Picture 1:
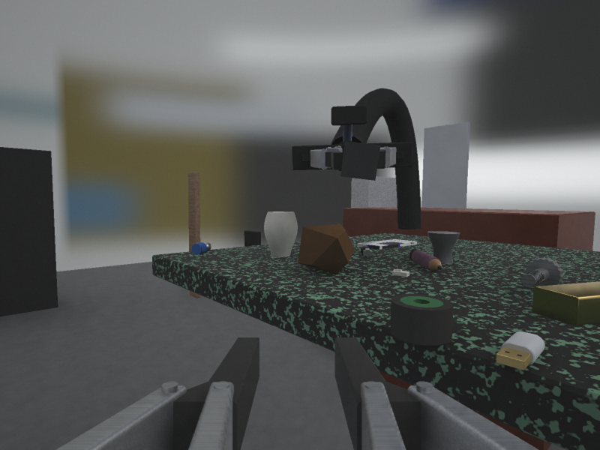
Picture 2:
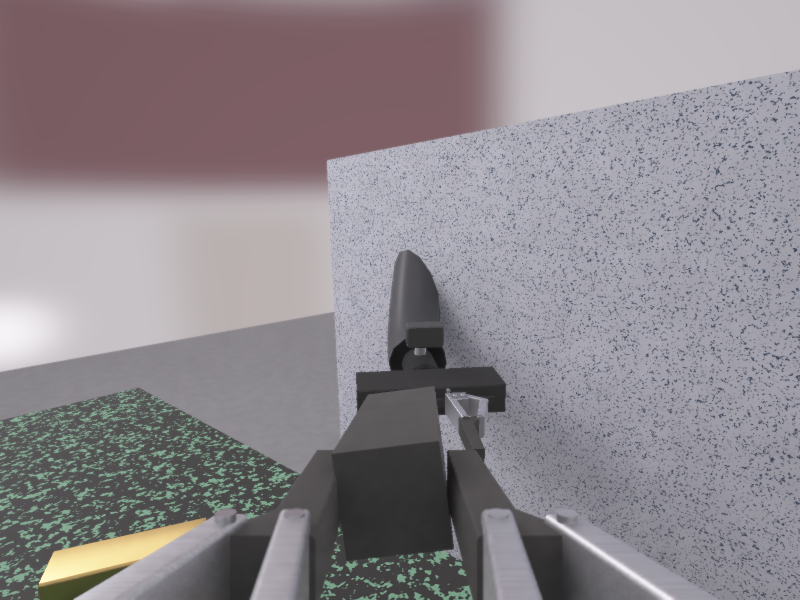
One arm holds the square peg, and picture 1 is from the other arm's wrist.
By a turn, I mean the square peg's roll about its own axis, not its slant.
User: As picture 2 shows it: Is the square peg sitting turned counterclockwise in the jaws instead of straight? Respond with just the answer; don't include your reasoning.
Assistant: yes

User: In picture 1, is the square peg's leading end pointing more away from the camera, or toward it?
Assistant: toward

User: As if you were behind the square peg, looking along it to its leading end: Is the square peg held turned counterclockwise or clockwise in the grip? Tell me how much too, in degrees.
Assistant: 8° counterclockwise
